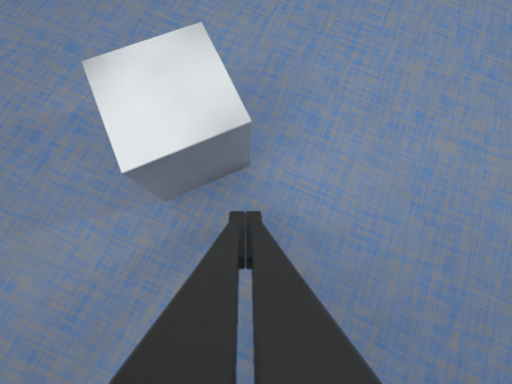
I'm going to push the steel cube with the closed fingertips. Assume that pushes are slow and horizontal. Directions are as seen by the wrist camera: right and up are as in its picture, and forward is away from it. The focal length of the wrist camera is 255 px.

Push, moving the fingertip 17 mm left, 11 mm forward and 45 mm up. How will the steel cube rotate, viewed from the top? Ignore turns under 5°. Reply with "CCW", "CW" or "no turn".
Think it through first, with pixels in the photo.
The push goes from [245, 216] to [214, 128].
In the photo, it goes mostly up.
The center of mass is at [181, 123]. Projected to the push's height, it's at [187, 135].
The push's line passes right of the center of mass.
Pushing up, right of the center of mass, turns it counterclockwise.
Answer: CCW
